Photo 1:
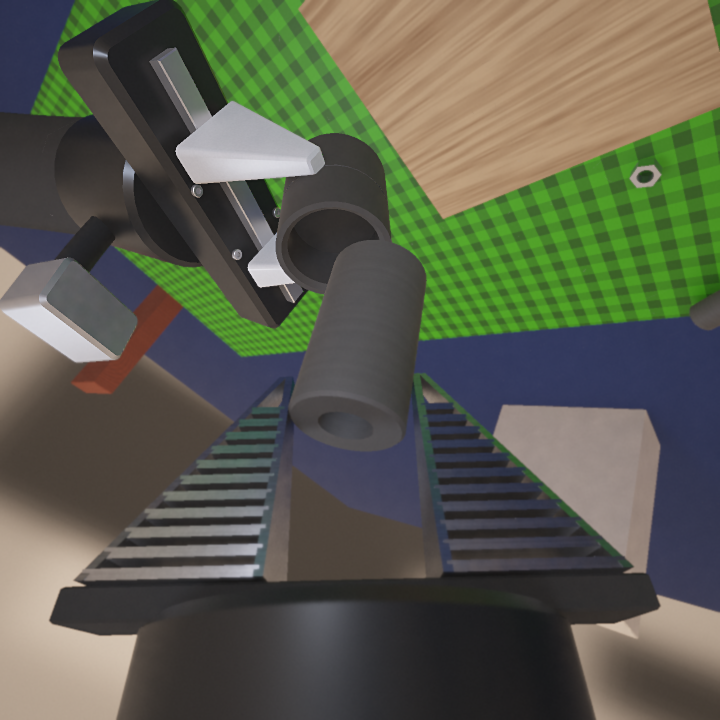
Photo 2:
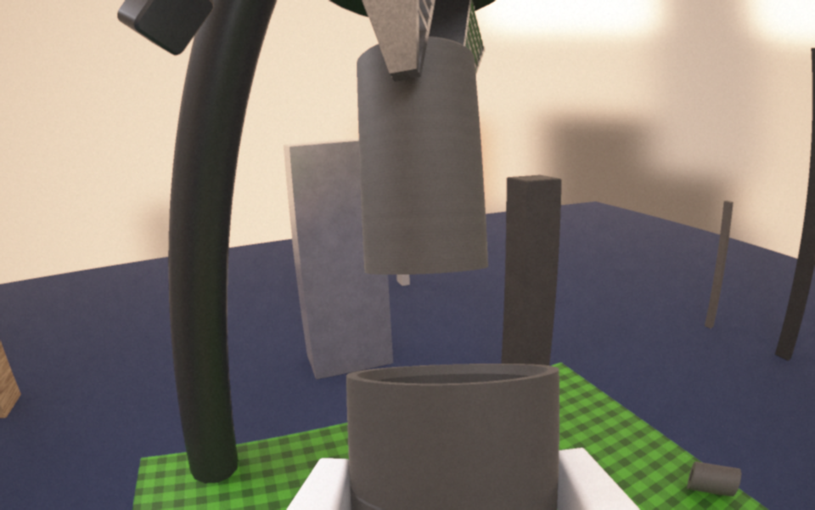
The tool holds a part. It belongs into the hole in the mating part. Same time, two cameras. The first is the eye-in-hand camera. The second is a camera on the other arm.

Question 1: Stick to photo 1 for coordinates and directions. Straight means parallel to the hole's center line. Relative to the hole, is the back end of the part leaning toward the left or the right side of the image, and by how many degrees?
Toward the left side, 12 degrees
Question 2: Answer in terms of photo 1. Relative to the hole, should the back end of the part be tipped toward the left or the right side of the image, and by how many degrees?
Toward the right side, 12 degrees
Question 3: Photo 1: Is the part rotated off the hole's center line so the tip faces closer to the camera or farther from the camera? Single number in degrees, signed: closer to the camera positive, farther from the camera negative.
2
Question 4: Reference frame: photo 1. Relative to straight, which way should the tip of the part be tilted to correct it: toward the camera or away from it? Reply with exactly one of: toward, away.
away
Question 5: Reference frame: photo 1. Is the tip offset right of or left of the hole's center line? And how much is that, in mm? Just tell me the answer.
15.0 mm right
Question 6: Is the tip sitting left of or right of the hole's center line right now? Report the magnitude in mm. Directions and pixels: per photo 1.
15.0 mm right
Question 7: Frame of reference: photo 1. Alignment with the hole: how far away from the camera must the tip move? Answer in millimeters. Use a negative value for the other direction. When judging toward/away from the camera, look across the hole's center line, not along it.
8.8
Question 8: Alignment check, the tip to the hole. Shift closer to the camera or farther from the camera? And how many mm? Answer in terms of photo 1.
8.8 mm farther
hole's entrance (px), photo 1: x=334, y=253
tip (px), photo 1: x=379, y=277
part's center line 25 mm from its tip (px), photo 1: x=365, y=339
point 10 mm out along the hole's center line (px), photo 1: x=333, y=272
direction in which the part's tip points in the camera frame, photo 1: [0.18, -0.80, 0.57]
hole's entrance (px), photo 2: x=452, y=372
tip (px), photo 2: x=426, y=269
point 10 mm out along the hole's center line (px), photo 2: x=451, y=322
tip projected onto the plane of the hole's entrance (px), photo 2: x=428, y=366
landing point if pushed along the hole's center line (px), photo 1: x=376, y=232
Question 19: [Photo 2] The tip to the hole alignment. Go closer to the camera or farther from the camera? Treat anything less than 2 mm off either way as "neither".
closer
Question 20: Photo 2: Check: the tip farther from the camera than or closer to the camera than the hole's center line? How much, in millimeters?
16.6 mm farther
